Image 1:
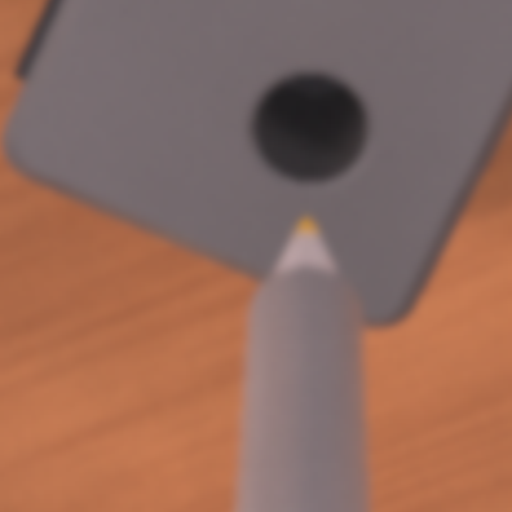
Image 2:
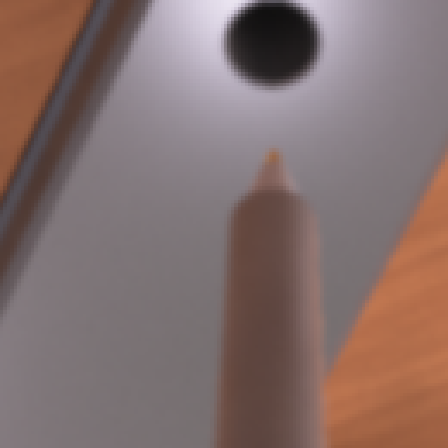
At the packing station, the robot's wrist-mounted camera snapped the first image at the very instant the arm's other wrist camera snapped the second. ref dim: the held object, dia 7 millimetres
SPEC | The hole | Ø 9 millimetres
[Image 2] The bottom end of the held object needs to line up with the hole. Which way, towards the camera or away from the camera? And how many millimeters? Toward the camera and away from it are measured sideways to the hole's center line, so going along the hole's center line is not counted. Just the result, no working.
1 mm towards

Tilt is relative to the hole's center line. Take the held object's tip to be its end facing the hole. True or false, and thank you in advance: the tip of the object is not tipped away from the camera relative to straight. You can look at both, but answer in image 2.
False

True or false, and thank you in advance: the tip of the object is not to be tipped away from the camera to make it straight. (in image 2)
True

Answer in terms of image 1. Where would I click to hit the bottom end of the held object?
[306, 223]

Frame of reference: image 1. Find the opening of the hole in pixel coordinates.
[311, 131]

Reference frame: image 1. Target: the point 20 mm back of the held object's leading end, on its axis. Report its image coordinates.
[305, 356]

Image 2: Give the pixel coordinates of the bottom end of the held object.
[273, 153]

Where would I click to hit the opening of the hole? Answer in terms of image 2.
[272, 42]

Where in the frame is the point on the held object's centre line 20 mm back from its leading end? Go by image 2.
[272, 258]

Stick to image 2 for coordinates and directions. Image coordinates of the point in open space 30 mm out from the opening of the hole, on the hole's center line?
[275, 178]

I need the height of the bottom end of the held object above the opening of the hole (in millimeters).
23

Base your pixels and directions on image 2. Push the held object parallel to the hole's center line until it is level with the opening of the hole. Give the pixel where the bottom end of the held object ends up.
[271, 52]

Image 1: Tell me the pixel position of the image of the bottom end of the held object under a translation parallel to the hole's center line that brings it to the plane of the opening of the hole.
[312, 118]
